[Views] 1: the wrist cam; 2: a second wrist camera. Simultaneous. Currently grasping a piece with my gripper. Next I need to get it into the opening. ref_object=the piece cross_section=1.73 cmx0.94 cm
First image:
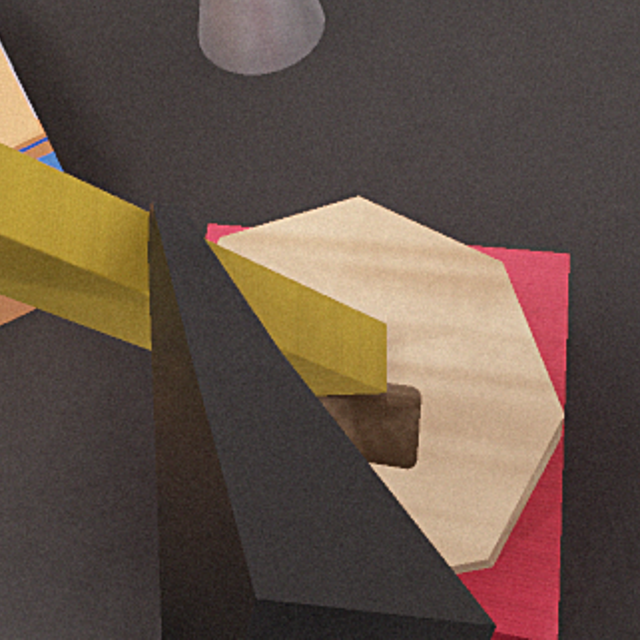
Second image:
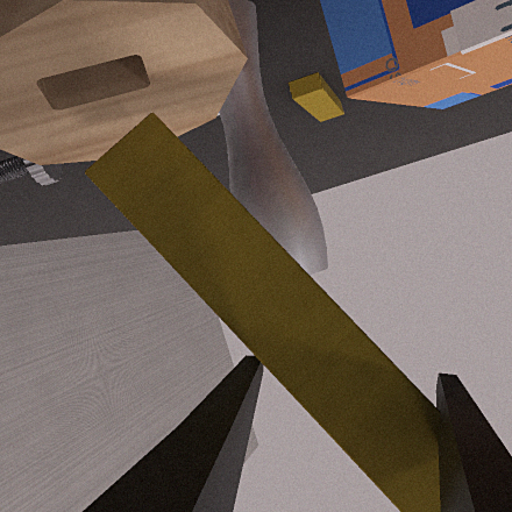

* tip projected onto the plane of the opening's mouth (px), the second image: [109, 97]
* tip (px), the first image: [330, 361]
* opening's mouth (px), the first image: [346, 417]
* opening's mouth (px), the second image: [95, 83]
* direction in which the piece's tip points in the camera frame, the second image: [-0.69, -0.72, 0.09]

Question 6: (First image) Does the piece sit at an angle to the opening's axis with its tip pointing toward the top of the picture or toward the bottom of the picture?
down

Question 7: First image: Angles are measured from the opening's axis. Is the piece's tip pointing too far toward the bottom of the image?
Yes

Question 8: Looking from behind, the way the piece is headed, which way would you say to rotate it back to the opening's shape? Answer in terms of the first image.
Clockwise.
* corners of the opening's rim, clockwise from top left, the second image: [34, 80], [140, 53], [151, 86], [54, 111]
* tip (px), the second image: [124, 149]
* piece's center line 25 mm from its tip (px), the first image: [216, 314]

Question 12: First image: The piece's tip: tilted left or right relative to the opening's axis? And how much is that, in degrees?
25 degrees right

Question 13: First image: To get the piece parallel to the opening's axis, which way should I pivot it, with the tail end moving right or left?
right
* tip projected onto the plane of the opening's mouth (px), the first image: [341, 376]
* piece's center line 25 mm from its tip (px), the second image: [211, 241]
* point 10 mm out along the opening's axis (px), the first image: [337, 406]

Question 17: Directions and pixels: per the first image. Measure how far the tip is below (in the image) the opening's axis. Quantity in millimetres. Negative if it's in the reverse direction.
-5.9

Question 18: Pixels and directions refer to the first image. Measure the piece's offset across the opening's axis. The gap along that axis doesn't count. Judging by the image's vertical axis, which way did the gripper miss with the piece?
Up
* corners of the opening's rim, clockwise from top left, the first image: [282, 368], [422, 387], [416, 470], [273, 446]
